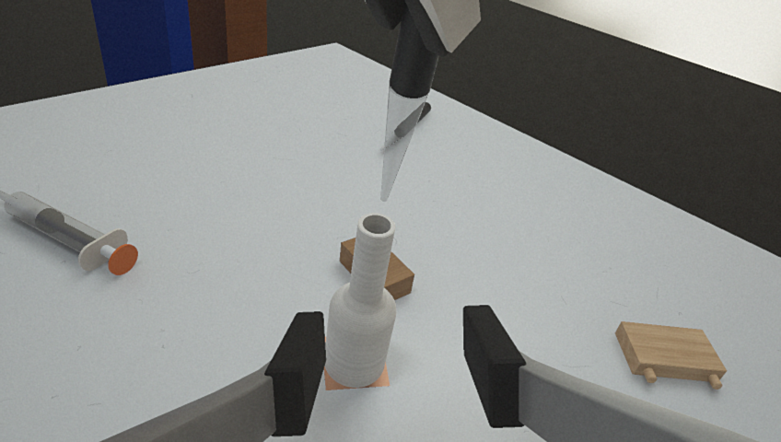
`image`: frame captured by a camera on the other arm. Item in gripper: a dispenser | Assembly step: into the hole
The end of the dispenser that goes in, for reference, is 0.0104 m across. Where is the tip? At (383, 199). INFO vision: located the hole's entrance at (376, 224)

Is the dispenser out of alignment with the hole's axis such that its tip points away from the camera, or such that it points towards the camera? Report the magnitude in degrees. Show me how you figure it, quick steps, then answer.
Tip at (383, 199)
50 mm back along its center line: (418, 46)
If it were straight, that would be at (410, 41)
The difference has a component of 3.1 px towards the camera
At about 1.59 px/mm, that's 3.1 / 1.59 = 1.9 mm
Its rear end leans asin(1.9 / 50) = 2° that way, so its tip points away from the camera
Final answer: away, 2°

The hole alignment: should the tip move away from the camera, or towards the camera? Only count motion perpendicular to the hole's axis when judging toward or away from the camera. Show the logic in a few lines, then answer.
Tip at (383, 199), hole at (376, 224)
Gap along the axis ≈ 36.6 mm
Pushed straight in, it lands at (370, 280)
Its miss has a component of 56.4 px towards the camera
Scale that way ≈ 1.86 px/mm
Offset = 56.4 / 1.86 = 30.3 mm
Final answer: away

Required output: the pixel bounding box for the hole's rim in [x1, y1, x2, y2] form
[362, 215, 391, 234]

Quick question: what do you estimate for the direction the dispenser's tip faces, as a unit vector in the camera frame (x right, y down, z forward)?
[-0.18, 0.72, 0.67]

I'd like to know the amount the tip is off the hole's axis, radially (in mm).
30.4 mm
